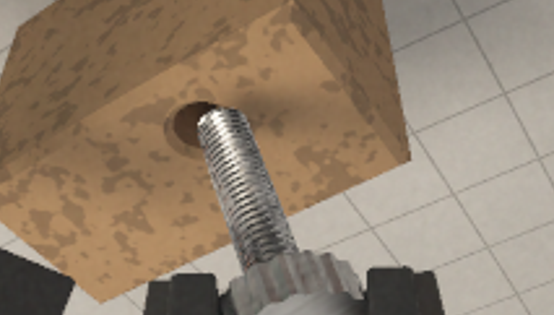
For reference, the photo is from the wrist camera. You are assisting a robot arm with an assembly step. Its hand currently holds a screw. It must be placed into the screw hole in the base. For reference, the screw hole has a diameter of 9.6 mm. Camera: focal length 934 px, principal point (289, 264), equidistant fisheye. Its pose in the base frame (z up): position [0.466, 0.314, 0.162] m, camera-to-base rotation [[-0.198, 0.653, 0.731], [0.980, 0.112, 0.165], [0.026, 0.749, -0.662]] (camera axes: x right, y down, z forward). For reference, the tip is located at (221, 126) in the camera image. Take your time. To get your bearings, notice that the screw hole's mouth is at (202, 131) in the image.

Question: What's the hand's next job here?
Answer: Swing the screw's back end 15° left, pivoting on its tip. Move the screw 3 mm left and 4 mm away from the camera. Then push it straight in.
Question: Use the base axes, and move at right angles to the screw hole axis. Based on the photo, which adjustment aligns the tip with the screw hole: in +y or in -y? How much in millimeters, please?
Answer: 2 mm -y
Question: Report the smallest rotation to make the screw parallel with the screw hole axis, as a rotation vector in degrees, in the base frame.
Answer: [15, 2, 0]
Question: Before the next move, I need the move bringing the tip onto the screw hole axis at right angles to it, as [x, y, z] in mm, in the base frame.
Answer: [4.6, -2.4, 0.0]
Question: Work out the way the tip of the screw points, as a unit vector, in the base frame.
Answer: [0.03, -0.25, -0.97]
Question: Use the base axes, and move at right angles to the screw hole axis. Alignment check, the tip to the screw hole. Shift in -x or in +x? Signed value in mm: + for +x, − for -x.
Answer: 5
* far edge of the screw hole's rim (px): (201, 154)
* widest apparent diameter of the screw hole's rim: 61 px
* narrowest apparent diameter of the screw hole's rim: 47 px
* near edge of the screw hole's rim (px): (203, 107)
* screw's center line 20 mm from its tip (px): (255, 220)
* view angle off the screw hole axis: 40°
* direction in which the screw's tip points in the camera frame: [-0.28, -0.73, 0.62]
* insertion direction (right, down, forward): [-0.03, -0.75, 0.66]
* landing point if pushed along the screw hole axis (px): (222, 110)
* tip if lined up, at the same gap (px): (201, 147)
